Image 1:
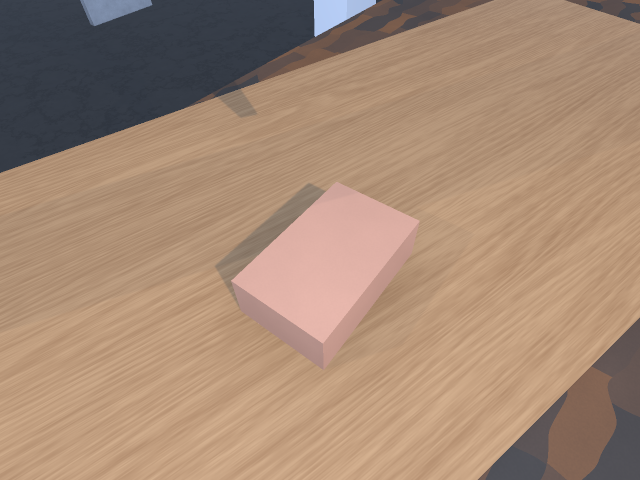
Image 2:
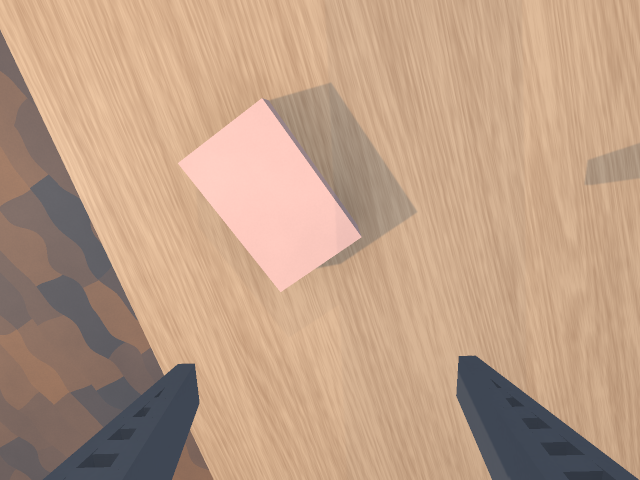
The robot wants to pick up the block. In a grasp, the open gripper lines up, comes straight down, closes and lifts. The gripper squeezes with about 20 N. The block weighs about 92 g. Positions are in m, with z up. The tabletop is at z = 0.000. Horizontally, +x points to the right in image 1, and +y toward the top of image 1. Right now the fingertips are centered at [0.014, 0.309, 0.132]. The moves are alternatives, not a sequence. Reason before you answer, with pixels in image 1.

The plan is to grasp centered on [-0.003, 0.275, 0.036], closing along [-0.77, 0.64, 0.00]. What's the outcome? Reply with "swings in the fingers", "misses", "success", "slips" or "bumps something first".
Open fingertips: [277, 204] and [398, 278]
Their height above the table: 0.036 m
Way in: clear.
Between the pads: nothing. They close 0.010 m short of it.
Answer: misses

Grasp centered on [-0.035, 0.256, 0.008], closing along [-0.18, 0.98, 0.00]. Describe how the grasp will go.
Open fingertips: [258, 255] and [271, 382]
Their height above the table: 0.008 m
Way in: clear.
The fingers overlap it by 0.018 m from their tips.
They meet a corner or a slope.
That's too steep for friction to hold.
Answer: It slips out as the fingers close.

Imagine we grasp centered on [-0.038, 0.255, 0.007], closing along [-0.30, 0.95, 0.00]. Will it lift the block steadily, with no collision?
Open fingertips: [243, 259] and [273, 383]
Their height above the table: 0.007 m
Way in: clear.
The fingers overlap it by 0.019 m from their tips.
They meet a corner or a slope.
That's too steep for friction to hold.
Answer: No.

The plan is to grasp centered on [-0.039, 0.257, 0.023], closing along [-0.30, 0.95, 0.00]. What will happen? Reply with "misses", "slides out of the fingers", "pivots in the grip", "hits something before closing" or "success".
Open fingertips: [236, 234] and [266, 359]
Their height above the table: 0.023 m
Way in: clear.
The fingers overlap it by 0.003 m from their tips.
They meet a corner or a slope.
That's too steep for friction to hold.
Answer: slides out of the fingers

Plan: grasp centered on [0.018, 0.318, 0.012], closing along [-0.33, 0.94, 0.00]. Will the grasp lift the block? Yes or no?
Open fingertips: [346, 171] and [397, 252]
Their height above the table: 0.012 m
Way in: a finger hits the block at [393, 244].
Answer: No

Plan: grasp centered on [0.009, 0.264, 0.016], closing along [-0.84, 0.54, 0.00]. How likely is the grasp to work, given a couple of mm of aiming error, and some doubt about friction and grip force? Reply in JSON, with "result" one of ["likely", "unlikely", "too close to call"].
Open fingertips: [298, 254] and [427, 320]
Their height above the table: 0.016 m
Way in: a finger hits the block at [297, 230].
Answer: {"result": "unlikely"}

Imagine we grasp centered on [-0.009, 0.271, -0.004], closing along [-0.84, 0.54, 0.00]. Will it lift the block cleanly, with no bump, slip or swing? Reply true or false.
Open fingertips: [269, 268] and [380, 328]
Their height above the table: -0.004 m
Way in: a finger hits the table at [261, 271].
Answer: false
